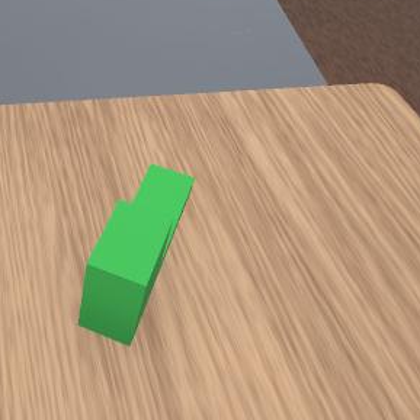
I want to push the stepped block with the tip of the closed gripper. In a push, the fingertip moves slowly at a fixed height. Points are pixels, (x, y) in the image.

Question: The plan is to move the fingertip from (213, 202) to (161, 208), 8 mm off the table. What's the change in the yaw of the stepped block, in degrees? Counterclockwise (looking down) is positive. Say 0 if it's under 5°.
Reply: 21
